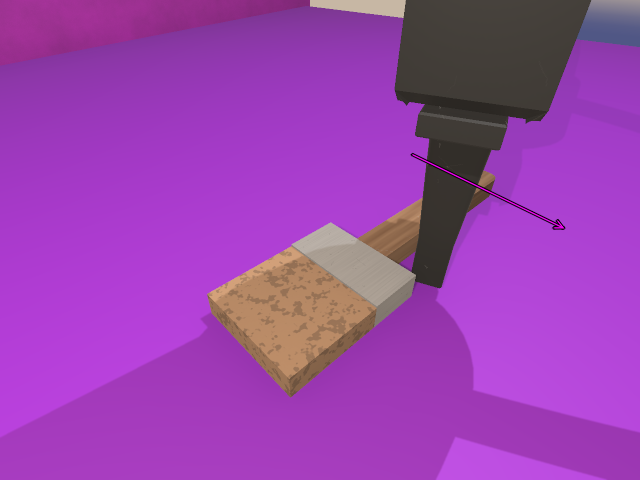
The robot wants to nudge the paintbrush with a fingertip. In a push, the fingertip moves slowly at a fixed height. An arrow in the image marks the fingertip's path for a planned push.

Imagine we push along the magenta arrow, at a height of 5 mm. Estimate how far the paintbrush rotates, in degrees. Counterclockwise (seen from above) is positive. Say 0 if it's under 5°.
-31
